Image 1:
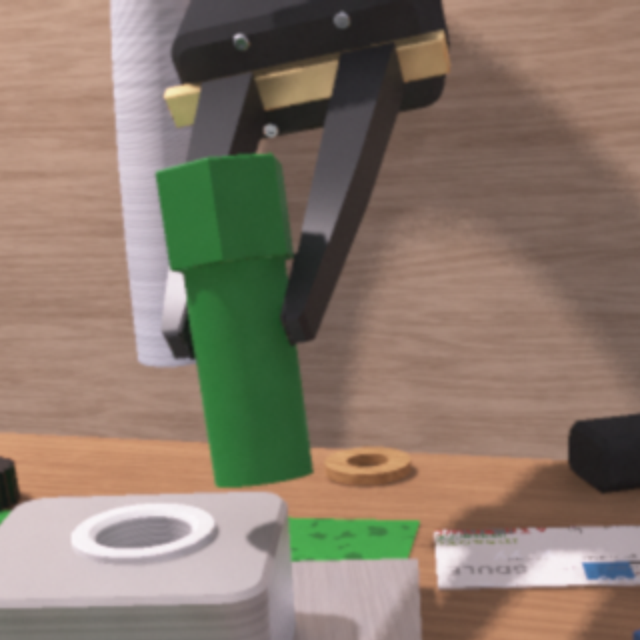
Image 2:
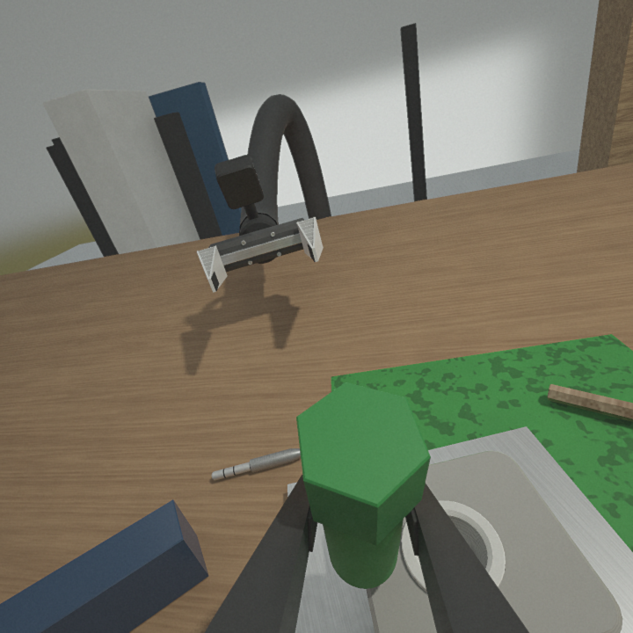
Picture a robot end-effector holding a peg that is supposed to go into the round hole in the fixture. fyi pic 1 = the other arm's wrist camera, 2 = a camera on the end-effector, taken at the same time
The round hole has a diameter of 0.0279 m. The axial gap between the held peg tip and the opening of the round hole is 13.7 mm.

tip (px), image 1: (264, 478)
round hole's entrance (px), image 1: (143, 528)
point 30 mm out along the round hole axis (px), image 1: (130, 425)
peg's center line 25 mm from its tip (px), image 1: (251, 387)
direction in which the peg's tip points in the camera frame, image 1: [0.13, 0.97, 0.22]
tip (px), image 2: (362, 546)
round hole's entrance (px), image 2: (450, 545)
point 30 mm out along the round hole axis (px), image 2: (448, 502)
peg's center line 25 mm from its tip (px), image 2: (361, 522)
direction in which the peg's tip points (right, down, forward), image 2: [0.09, 0.76, 0.64]
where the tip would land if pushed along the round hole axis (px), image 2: (367, 564)
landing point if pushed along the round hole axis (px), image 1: (268, 525)

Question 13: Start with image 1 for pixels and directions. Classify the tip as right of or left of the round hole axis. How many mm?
35 mm right

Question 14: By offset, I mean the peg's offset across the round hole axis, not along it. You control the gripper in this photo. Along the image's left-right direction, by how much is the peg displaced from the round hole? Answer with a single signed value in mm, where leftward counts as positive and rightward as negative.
-35 mm

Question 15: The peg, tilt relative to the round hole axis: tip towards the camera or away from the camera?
towards

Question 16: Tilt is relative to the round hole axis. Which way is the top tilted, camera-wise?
Away from the camera.

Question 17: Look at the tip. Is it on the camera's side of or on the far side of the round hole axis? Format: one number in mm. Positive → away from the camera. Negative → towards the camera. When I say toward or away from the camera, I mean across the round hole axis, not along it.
-7

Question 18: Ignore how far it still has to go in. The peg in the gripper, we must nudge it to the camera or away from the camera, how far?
Away from the camera, 7 mm.

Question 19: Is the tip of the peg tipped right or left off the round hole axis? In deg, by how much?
3 deg right

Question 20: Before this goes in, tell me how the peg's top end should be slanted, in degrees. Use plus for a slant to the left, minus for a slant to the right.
-3°
